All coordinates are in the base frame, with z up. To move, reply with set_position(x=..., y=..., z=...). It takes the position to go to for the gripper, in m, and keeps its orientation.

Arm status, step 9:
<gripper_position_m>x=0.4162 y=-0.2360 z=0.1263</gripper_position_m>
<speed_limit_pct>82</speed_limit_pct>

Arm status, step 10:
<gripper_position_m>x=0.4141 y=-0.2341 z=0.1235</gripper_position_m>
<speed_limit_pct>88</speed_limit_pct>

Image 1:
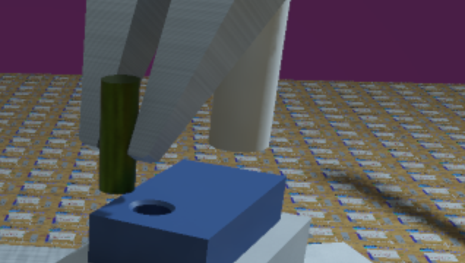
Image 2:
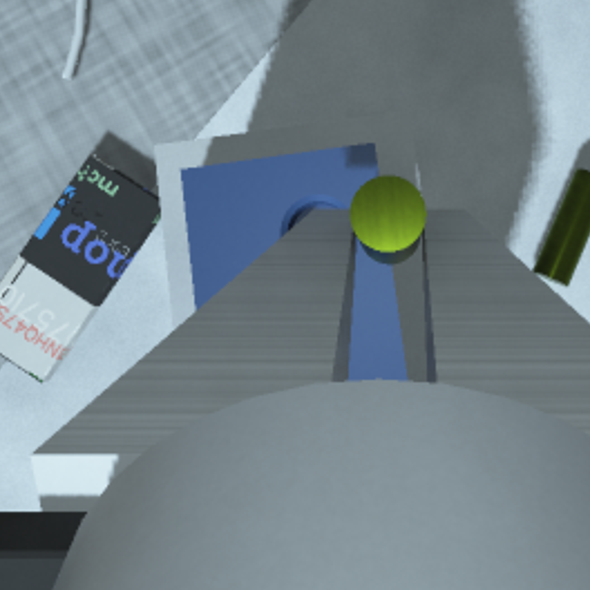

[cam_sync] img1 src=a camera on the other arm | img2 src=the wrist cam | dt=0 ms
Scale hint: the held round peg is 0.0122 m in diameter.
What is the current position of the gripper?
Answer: x=0.4141 y=-0.2341 z=0.1235

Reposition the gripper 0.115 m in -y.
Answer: set_position(x=0.4141, y=-0.3491, z=0.1235)

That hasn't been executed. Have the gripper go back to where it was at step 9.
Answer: set_position(x=0.4162, y=-0.2360, z=0.1263)
